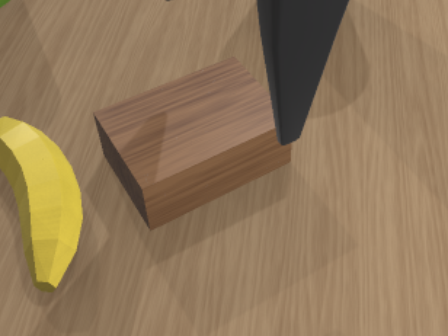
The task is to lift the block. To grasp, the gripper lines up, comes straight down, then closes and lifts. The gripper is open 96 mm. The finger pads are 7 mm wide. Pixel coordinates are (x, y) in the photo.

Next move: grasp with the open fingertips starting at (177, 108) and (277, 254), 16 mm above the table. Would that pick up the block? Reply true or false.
false
